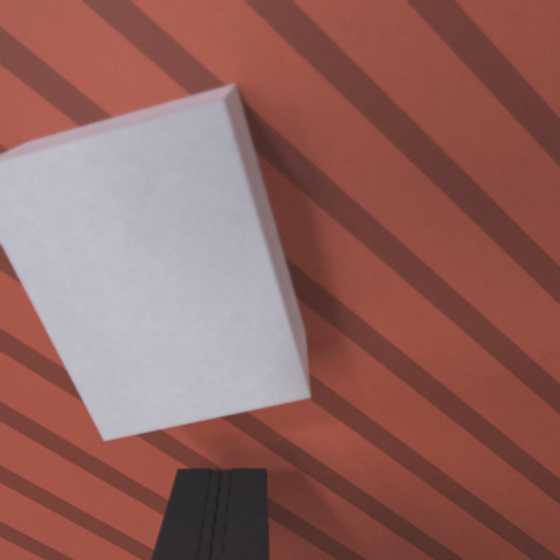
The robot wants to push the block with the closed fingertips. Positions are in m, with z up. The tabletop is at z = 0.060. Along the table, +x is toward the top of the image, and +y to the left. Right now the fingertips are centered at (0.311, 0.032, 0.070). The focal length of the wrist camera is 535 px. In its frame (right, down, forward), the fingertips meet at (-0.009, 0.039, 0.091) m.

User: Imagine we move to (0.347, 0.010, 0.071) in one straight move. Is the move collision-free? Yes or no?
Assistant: No

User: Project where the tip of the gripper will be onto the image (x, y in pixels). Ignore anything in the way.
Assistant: (371, 336)
